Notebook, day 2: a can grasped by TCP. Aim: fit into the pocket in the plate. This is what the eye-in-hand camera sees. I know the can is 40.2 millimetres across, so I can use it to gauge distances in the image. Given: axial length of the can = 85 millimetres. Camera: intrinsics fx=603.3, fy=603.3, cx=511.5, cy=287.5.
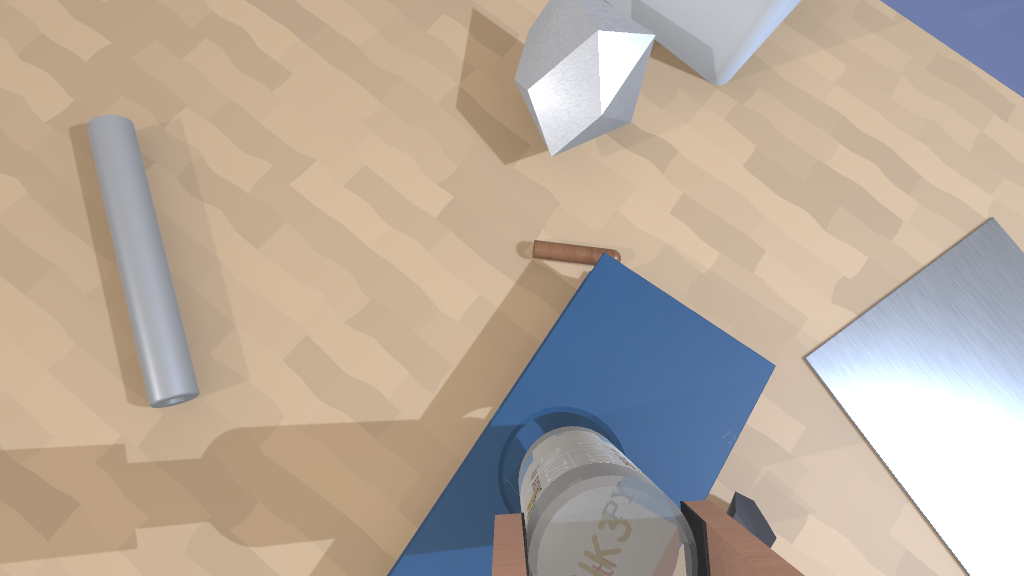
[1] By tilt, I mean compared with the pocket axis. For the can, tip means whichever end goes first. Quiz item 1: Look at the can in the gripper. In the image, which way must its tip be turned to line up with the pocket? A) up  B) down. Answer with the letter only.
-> B

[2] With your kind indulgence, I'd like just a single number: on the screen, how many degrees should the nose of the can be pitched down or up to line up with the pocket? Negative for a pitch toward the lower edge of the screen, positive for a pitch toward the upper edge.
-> -11°

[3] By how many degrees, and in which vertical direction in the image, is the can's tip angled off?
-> 11° up

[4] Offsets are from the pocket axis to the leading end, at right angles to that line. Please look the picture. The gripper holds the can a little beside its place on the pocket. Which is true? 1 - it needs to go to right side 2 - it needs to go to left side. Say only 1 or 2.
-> 2

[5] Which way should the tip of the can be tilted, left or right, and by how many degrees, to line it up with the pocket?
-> Left, 5 degrees

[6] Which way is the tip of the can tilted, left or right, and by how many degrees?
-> Right, 5 degrees

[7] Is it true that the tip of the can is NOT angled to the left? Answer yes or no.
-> yes

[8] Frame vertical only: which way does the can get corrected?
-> Toward the top

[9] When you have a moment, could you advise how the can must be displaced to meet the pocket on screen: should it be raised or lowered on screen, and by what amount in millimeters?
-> Raised, 2 mm

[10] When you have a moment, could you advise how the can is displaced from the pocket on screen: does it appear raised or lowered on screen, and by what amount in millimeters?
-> Lowered, 2 mm
